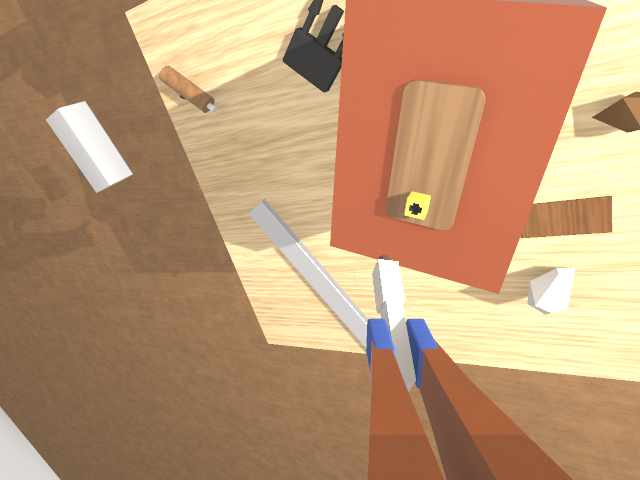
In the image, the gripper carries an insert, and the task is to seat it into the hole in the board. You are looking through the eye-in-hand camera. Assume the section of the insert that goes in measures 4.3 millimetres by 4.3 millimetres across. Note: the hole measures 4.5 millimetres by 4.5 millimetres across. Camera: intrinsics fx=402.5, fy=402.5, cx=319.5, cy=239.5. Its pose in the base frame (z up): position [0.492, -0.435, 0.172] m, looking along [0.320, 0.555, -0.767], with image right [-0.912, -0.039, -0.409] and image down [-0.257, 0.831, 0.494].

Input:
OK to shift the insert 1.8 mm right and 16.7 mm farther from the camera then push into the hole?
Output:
No. That move goes the wrong way. Swing the insert's rear end 26° left and 4° closer to the camera, pivoting on its leading end. Roll it 9° counterclockwise, as seen from its rear end. Move the insert 1.8 mm right and 16.7 mm closer to the camera. Then guide it straight in.
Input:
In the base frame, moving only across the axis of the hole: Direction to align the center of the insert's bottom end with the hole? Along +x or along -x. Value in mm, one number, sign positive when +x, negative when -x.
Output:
-6.1
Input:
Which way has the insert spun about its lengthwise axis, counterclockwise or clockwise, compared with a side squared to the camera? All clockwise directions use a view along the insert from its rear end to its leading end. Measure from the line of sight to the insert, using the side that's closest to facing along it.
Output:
Clockwise
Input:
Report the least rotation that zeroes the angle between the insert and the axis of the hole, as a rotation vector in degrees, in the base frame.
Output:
[11, 24, 0]
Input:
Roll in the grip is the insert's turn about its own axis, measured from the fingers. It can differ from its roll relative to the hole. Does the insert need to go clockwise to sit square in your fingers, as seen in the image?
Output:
No
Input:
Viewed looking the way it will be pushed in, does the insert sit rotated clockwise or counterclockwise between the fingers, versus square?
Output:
clockwise
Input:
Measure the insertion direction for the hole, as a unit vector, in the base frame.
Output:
[0.00, 0.00, -1.00]
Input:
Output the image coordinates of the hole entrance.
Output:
[415, 209]
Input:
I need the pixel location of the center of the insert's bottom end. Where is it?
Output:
[383, 258]
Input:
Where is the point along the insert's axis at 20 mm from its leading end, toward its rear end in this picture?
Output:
[390, 301]
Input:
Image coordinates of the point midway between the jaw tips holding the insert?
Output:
[394, 335]
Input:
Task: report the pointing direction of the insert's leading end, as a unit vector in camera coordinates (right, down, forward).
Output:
[0.00, -0.70, 0.72]
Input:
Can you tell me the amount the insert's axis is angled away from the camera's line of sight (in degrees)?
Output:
48
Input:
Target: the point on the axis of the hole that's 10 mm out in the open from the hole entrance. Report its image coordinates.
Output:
[408, 221]
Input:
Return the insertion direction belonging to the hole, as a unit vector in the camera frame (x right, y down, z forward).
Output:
[0.41, -0.49, 0.77]
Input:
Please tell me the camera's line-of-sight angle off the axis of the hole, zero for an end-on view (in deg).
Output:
29
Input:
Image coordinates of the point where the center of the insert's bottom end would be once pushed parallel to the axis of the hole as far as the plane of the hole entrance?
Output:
[393, 239]
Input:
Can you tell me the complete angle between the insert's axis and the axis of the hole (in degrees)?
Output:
27
